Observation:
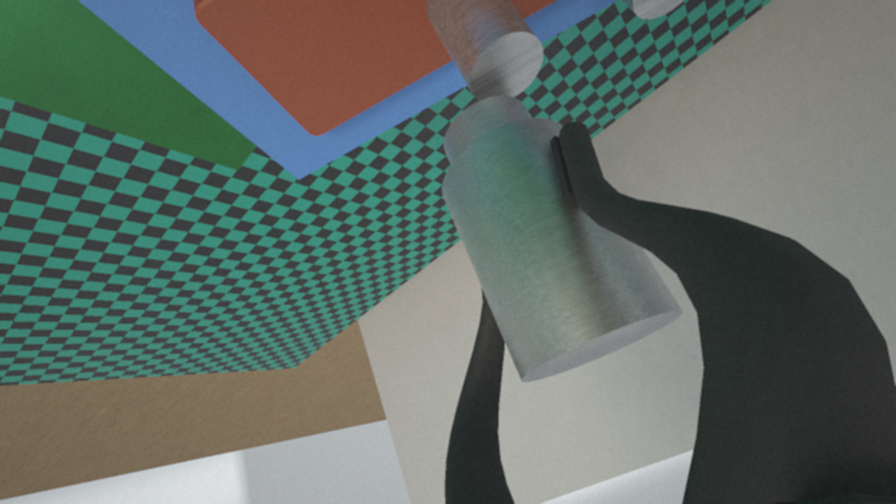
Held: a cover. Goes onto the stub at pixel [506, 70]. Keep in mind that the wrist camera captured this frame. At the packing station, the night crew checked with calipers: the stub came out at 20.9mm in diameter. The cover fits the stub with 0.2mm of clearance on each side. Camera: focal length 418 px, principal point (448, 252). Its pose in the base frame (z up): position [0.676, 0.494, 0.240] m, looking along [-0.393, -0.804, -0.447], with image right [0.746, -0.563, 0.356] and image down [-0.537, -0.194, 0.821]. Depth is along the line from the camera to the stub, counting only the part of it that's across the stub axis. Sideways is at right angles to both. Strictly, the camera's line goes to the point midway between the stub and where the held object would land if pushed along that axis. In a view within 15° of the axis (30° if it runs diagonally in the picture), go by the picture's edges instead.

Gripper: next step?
Move the cover 13.0 mm right and 9.3 mm towards the camera. Then guide it straight on.

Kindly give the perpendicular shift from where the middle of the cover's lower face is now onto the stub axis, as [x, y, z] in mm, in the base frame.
[14.2, 7.4, 0.0]

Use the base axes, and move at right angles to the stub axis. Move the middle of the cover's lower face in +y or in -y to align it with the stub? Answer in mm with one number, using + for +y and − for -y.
7.4

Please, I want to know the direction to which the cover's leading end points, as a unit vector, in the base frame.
[0.03, 0.00, -1.00]
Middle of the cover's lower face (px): (485, 131)
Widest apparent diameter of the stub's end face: 86 px
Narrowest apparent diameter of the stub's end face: 57 px
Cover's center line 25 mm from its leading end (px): (521, 201)
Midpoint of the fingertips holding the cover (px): (523, 198)
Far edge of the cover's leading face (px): (500, 152)
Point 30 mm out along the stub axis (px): (561, 152)
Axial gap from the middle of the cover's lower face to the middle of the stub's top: 5.1 mm
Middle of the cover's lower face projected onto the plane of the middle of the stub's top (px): (478, 119)
